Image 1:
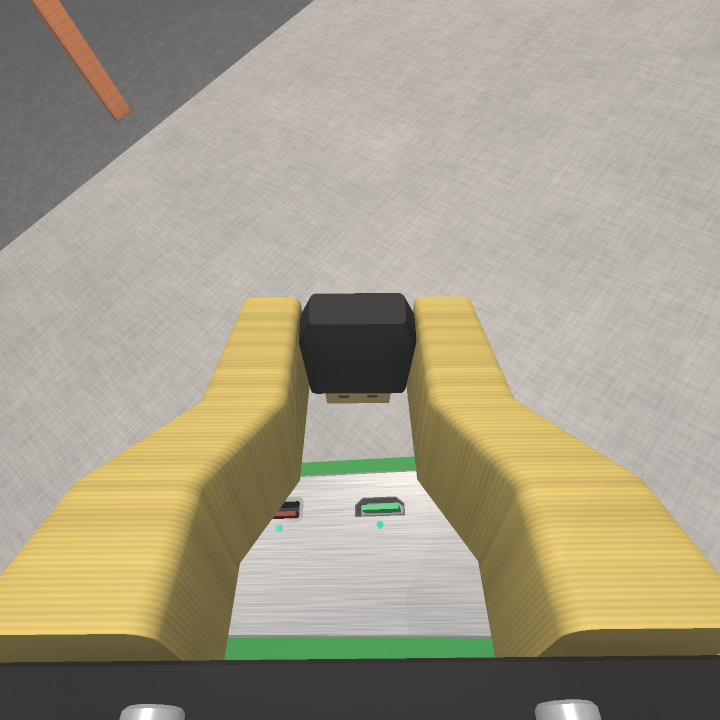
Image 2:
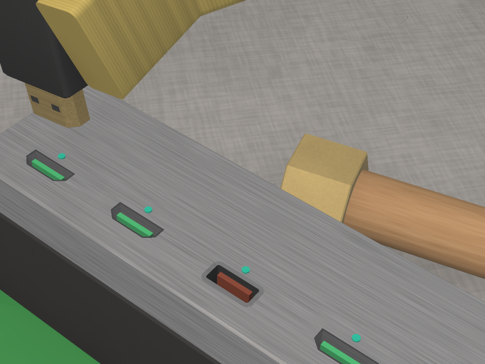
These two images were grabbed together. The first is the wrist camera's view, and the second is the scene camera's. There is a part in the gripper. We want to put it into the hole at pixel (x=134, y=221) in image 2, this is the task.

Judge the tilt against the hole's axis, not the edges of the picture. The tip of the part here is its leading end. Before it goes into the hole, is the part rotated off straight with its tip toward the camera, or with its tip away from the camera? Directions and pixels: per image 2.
It's rotated with its tip toward the camera.
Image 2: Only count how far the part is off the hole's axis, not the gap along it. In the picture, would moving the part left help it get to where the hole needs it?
No
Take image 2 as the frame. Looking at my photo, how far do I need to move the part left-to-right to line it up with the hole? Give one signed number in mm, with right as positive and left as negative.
+14 mm
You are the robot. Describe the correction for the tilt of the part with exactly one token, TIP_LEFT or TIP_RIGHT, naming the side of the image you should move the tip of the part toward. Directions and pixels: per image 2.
TIP_LEFT
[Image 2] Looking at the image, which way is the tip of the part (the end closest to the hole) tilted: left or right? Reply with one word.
right
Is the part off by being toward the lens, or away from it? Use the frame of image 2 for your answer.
Toward the lens, 11 mm.
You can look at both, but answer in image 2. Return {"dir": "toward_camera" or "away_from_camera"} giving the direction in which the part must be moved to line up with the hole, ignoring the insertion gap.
{"dir": "away_from_camera"}
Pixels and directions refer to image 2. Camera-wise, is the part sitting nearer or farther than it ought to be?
nearer
